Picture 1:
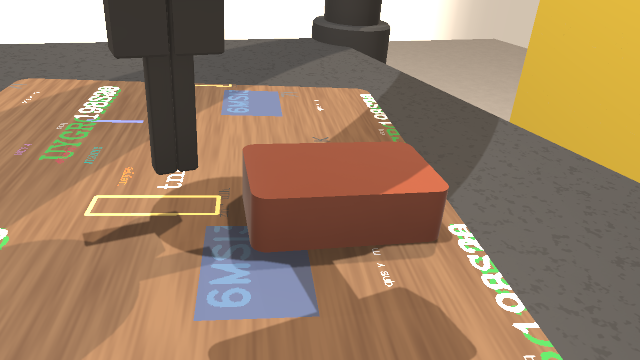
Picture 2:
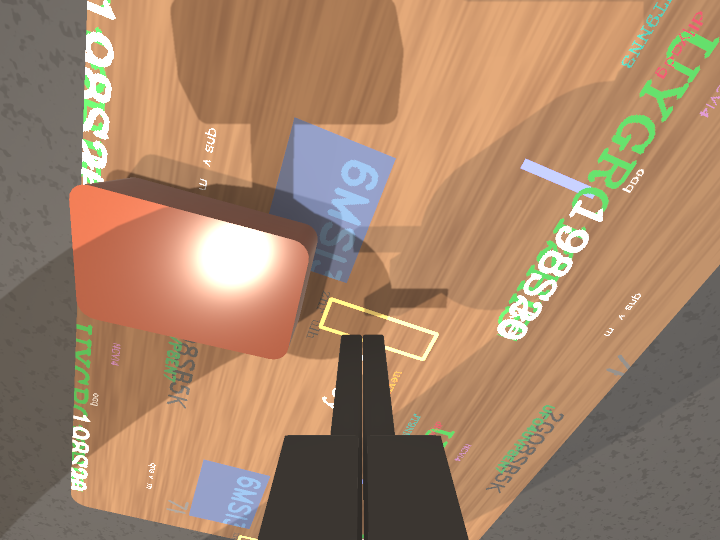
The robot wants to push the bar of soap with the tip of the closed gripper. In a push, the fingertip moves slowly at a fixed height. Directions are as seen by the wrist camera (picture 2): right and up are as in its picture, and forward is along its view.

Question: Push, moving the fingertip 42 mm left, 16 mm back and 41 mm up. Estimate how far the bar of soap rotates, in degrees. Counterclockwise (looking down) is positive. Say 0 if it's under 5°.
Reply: 27

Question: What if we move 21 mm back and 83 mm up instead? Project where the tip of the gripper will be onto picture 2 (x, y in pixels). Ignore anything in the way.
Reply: (362, 111)

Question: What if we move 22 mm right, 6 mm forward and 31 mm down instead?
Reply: (413, 413)

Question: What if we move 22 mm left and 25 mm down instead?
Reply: (306, 405)
